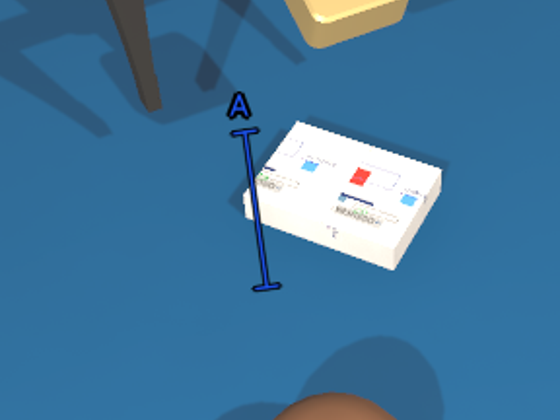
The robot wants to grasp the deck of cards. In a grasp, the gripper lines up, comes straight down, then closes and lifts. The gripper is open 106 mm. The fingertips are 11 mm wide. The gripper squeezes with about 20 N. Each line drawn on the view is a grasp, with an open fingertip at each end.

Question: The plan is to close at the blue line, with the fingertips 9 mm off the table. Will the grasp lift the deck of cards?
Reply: No.
